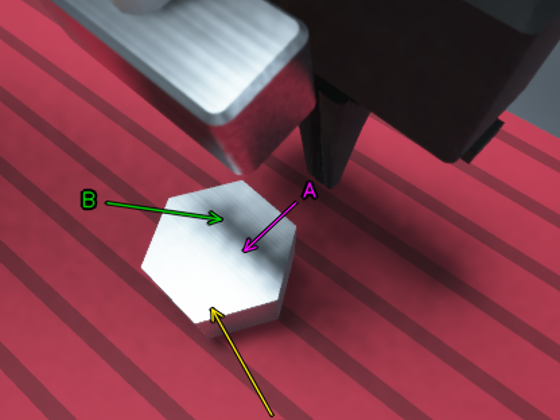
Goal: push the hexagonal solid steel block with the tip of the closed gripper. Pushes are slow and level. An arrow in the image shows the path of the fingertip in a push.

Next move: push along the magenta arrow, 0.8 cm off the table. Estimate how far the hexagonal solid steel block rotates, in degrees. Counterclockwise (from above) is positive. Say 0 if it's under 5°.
0
